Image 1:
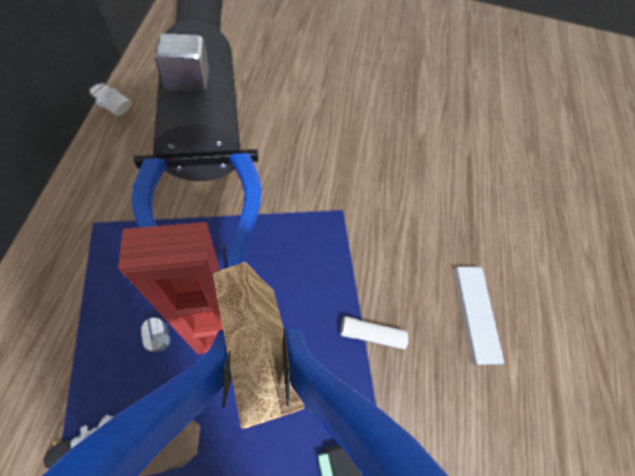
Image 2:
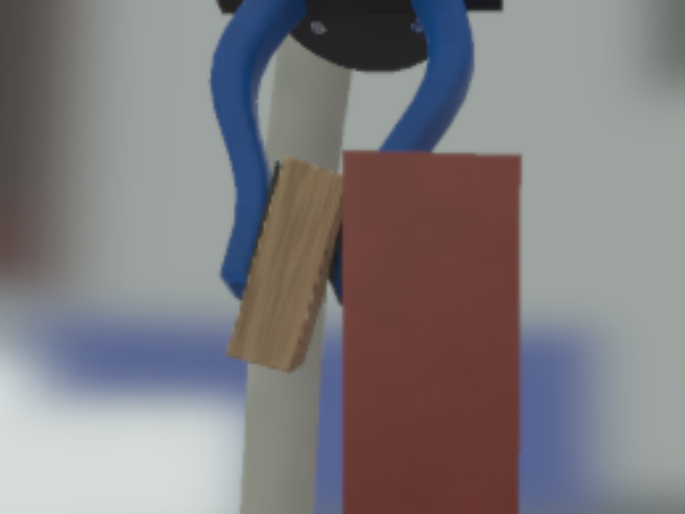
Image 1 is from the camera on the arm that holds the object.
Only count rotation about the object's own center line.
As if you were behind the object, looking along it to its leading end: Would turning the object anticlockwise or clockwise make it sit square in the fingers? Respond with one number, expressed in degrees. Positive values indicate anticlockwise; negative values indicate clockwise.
-16
